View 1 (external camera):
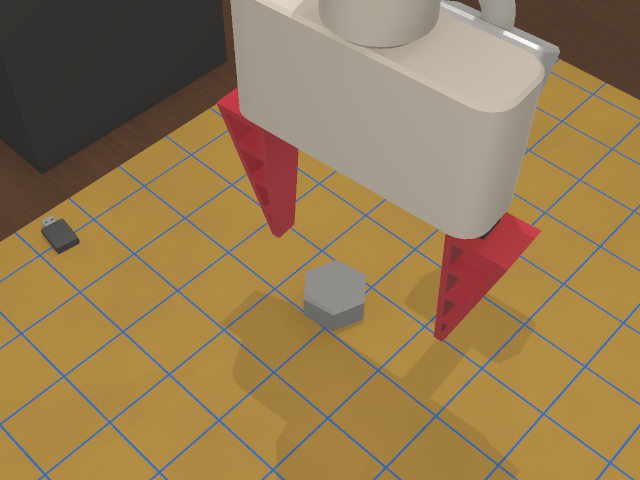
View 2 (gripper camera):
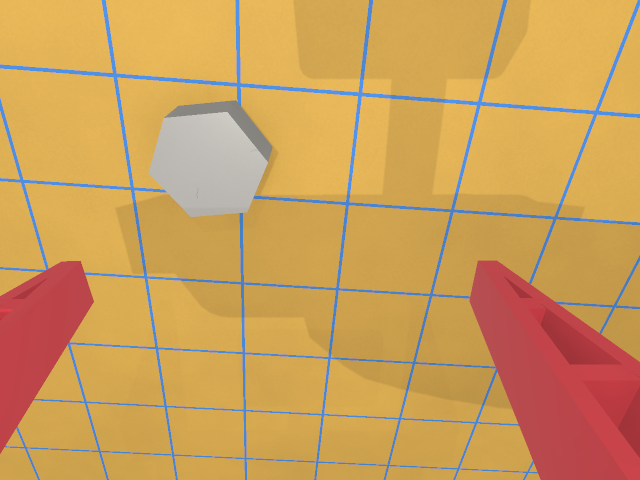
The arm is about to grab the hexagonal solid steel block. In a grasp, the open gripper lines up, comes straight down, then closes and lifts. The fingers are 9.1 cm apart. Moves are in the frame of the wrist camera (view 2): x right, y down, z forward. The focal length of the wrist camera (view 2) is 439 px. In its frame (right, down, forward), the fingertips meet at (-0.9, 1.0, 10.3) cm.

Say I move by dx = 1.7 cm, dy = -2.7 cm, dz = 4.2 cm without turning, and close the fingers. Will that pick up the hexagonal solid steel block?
No

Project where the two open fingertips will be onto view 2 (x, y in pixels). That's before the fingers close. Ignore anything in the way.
(206, 188) and (480, 188)
